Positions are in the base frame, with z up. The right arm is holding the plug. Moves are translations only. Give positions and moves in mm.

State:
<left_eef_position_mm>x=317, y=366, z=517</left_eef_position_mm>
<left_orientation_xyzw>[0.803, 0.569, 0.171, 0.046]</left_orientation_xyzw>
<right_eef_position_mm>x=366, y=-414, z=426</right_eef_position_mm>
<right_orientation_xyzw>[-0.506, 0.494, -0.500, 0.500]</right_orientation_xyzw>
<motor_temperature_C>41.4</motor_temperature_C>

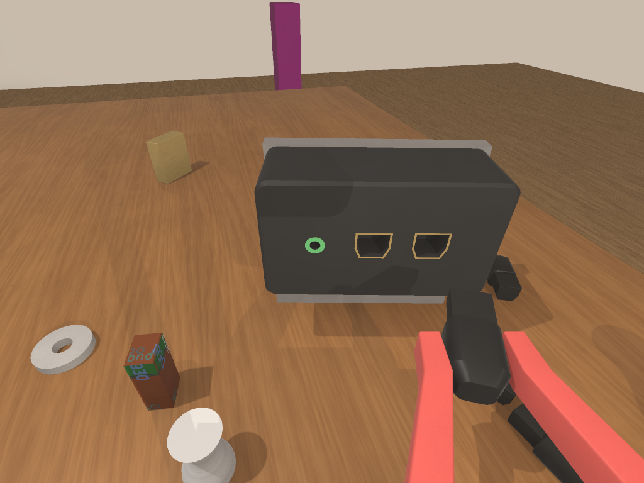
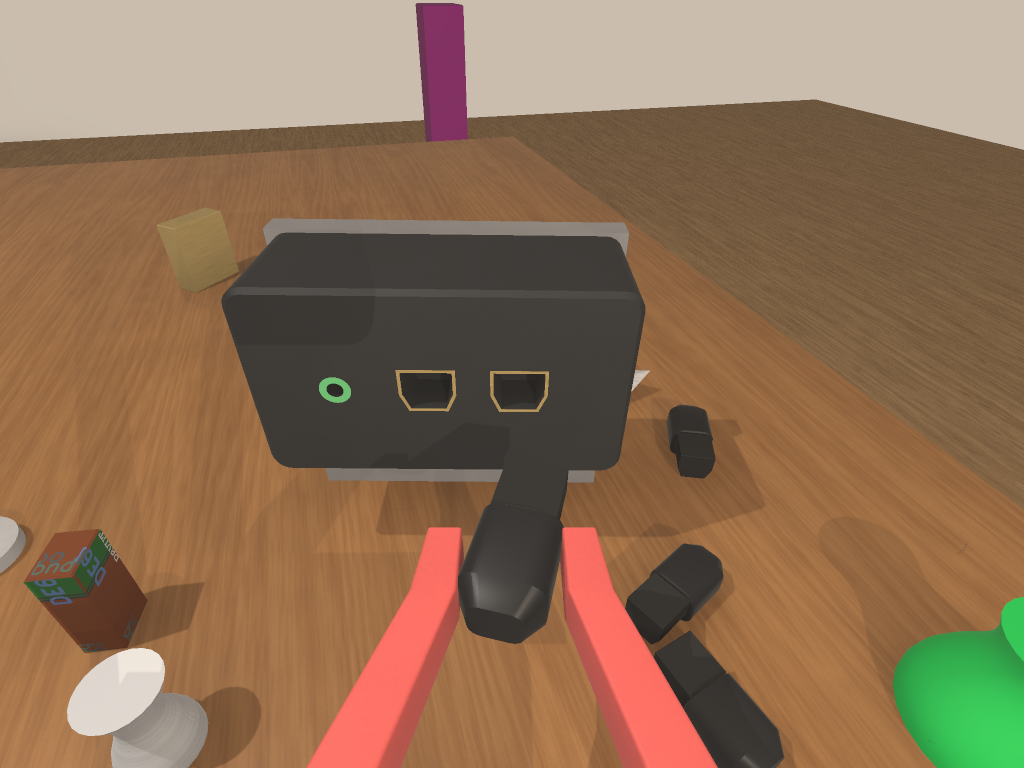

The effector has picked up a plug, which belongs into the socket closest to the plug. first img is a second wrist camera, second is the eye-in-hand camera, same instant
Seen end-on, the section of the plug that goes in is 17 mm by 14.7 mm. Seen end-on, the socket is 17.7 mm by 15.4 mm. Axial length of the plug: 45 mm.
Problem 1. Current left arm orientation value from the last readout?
[0.803, 0.569, 0.171, 0.046]
